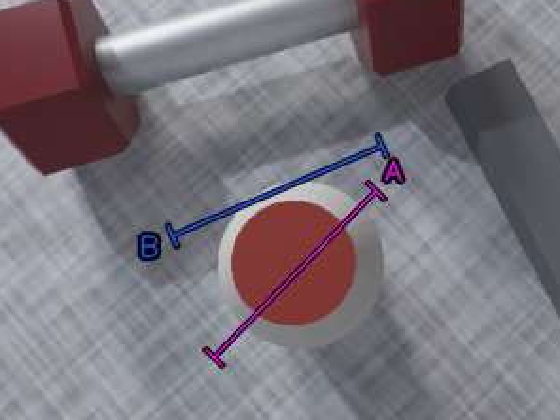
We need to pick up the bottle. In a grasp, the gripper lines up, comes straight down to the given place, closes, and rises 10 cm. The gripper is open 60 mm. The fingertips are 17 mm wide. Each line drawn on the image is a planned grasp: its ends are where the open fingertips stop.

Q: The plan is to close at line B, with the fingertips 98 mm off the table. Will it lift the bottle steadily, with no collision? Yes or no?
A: No
